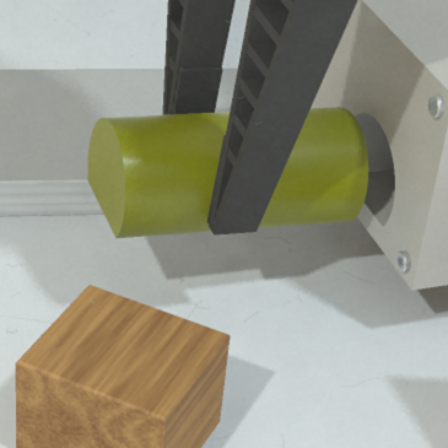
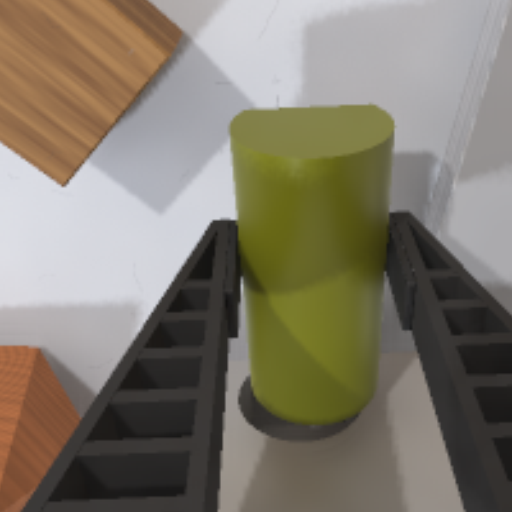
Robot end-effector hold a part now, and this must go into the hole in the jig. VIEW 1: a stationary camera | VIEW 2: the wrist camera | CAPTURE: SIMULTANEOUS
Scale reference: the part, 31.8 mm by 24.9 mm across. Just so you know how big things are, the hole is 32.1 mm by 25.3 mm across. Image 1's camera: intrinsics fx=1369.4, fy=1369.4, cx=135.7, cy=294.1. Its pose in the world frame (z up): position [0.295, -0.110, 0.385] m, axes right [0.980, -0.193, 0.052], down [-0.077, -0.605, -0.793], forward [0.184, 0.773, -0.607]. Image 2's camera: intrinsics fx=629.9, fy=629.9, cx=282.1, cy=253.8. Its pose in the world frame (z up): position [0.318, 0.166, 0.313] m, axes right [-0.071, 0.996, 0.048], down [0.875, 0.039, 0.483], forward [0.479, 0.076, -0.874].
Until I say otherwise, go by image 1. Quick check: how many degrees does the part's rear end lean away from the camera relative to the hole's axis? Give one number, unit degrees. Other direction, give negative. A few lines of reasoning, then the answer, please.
If it were straight, the part would be seen about 66° from end-on
It's seen about 63° from end-on
Its rear end leans 66 - 63 = 3° nearer to the camera, so its tip points further from the camera
=> -3
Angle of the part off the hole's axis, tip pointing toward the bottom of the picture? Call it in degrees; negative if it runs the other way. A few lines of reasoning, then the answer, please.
Tip at (340, 166)
50 mm back along its center line: (167, 176)
If it were straight, that would be at (165, 187)
The difference has a component of 10.7 px toward the top of the picture
At about 3.85 px/mm, that's 10.7 / 3.85 = 2.8 mm
Its rear end leans asin(2.8 / 50) = 3° that way, so its tip points toward the bottom of the picture
=> 3
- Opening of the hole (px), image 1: (367, 172)
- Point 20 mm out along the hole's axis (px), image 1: (299, 180)
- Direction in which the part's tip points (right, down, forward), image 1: [0.95, -0.08, 0.31]
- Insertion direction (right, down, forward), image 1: [0.96, -0.14, 0.26]
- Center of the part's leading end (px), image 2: (314, 376)
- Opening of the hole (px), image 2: (300, 395)
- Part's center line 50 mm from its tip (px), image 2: (312, 200)
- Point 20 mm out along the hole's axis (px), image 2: (299, 331)
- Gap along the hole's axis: 6.7 mm
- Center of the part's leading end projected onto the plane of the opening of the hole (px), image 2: (314, 396)
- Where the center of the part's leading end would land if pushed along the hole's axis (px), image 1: (363, 163)
